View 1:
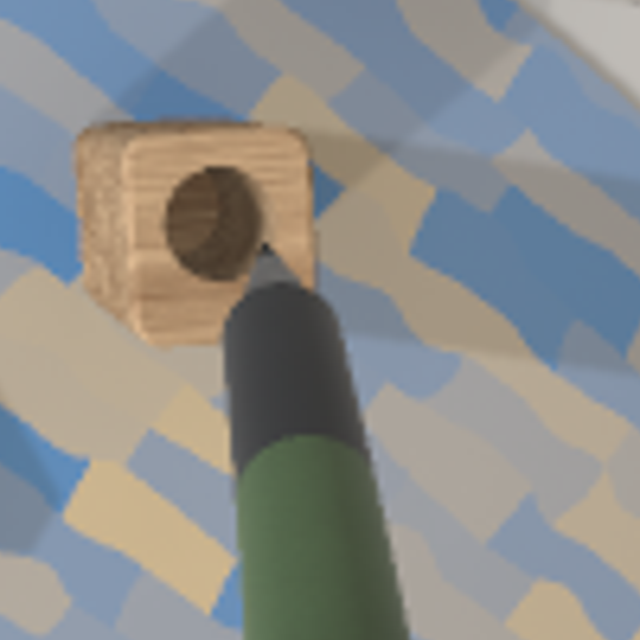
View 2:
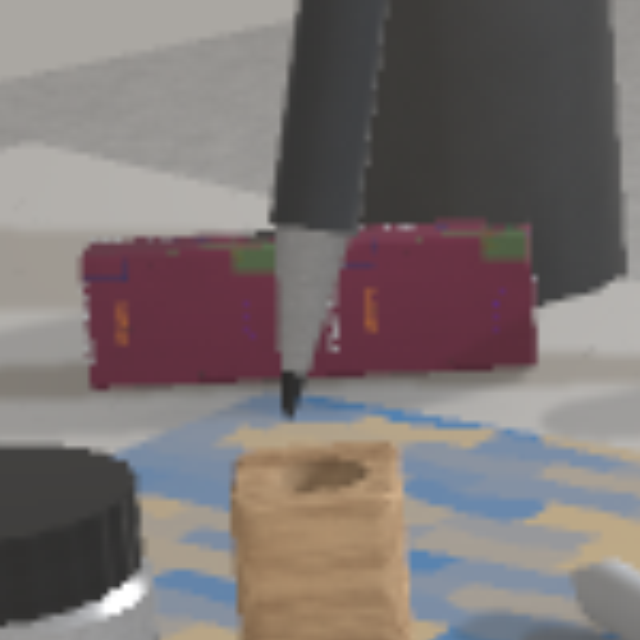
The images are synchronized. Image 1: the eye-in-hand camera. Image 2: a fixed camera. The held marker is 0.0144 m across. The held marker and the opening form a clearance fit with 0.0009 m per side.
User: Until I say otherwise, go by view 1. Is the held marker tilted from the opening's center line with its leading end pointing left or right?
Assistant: Right
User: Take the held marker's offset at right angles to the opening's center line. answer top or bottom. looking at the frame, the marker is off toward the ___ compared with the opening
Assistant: bottom
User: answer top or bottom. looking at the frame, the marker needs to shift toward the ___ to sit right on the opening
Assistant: top
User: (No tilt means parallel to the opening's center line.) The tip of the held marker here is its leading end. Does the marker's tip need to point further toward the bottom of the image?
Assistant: Yes
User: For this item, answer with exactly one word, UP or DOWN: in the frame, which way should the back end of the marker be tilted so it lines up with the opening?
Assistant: UP
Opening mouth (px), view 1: (221, 224)
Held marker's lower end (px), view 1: (266, 249)
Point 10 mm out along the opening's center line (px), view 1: (238, 230)
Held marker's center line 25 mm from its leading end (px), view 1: (278, 320)
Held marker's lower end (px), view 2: (288, 419)
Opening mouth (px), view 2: (317, 474)
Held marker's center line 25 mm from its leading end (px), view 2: (308, 264)
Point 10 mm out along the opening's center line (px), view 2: (312, 414)
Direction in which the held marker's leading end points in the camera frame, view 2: [-0.13, 0.99, -0.06]
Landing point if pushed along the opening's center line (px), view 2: (292, 471)
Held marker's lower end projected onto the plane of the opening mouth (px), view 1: (250, 242)
